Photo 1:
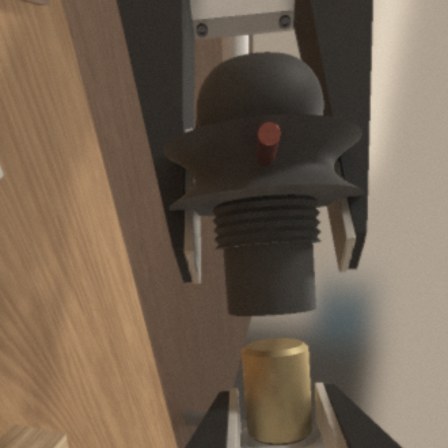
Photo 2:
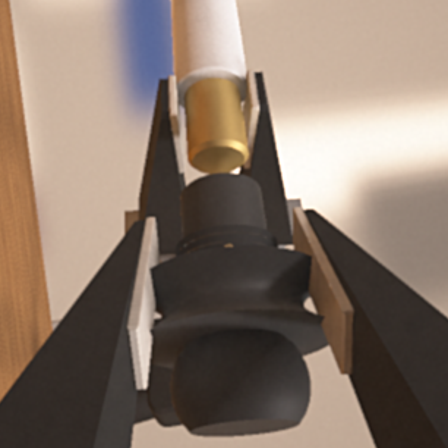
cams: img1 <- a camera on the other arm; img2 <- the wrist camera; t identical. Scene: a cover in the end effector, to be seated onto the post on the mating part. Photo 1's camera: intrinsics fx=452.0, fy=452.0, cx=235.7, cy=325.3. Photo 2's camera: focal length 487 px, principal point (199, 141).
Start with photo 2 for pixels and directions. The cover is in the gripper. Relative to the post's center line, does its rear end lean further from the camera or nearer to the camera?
Nearer

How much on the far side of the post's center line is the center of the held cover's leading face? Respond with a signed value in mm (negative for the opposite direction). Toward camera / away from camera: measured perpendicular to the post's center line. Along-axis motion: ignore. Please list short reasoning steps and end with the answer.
Photo 2: leading end at (220, 194), post at (218, 160)
Photo 1: leading end at (271, 310), post at (274, 344)
Let g be the gap along the axis, d the offset away from photo 2's camera, and s the offset to the right in photo 2
s ≈ -0.3 mm
In photo 2 it looks 9.1 mm out along the axis: 0.84 g + 0.54 d = 9.1
In photo 1 it looks 8.3 mm out along the axis: 0.98 g - 0.21 d + 0.02 s = 8.3
Solving: g = 9.1 mm, d = 2.8 mm
So: 2.8

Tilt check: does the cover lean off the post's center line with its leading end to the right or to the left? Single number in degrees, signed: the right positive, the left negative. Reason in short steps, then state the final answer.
Leading end at (220, 194)
50 mm back along its center line: (241, 399)
If it were straight, that would be at (240, 400)
The difference has a component of 1.6 px to the right
At about 4.73 px/mm, that's 1.6 / 4.73 = 0.3 mm
Its rear end leans asin(0.3 / 50) = 0° that way
So: 0

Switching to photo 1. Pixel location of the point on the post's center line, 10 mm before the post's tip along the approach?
(271, 305)

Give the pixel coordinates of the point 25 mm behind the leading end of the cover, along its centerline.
(265, 208)

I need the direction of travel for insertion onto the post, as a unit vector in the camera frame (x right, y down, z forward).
[0.08, 0.98, 0.17]

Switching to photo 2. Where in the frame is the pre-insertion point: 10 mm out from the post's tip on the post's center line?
(221, 192)

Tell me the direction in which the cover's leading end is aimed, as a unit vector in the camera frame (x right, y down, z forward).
[-0.06, -0.79, 0.61]

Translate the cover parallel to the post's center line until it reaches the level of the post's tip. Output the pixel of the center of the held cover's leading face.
(217, 166)

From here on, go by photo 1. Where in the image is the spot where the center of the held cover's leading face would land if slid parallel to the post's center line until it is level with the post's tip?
(274, 346)
